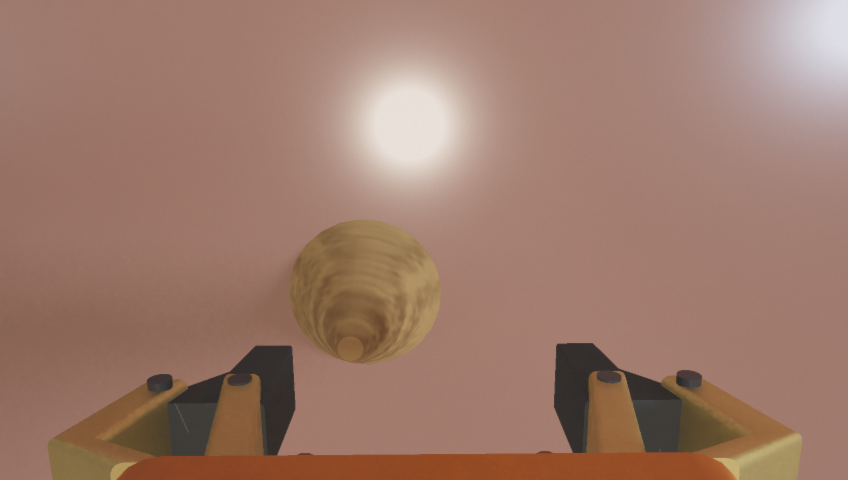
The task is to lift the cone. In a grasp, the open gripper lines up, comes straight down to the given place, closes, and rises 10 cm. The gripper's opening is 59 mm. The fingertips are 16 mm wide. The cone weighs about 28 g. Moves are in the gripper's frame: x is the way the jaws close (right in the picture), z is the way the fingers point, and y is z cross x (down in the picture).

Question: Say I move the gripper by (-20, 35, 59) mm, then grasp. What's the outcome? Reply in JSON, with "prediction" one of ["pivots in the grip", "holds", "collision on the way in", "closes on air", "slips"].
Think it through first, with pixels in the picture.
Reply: Open fingertips: (271, 400) and (454, 398)
Their height above the table: 34 mm
Way in: clear.
Between the pads: nothing. They close 5 mm to the side of it.
Answer: {"prediction": "closes on air"}

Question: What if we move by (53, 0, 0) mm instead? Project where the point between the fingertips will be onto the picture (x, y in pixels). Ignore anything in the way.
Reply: (660, 375)

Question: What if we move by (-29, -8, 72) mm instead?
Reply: (335, 258)
